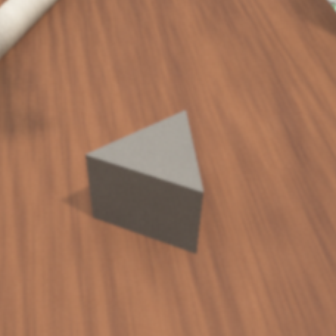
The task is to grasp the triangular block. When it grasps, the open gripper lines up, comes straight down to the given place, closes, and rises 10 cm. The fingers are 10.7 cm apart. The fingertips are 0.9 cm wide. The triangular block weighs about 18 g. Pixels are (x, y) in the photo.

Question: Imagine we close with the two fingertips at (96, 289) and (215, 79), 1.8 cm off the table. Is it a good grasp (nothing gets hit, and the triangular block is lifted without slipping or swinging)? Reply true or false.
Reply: true
